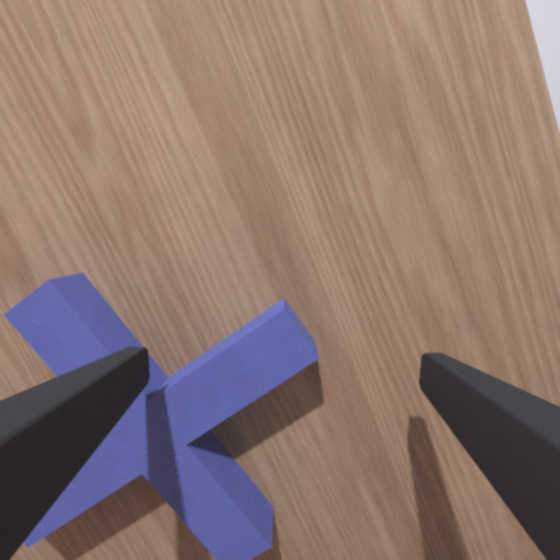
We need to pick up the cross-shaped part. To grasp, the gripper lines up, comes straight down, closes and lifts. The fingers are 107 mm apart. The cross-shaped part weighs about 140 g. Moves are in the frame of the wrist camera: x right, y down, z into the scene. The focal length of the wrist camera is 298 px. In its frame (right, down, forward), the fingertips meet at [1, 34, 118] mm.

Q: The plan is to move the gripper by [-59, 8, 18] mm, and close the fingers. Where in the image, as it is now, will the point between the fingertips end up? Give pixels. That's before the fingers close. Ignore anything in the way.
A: [152, 372]

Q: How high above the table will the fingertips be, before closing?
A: 12 mm

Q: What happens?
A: A finger hits the cross-shaped part on the way in.

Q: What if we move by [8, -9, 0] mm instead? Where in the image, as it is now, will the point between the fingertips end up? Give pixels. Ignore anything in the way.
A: [303, 343]

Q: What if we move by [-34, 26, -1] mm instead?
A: [197, 433]
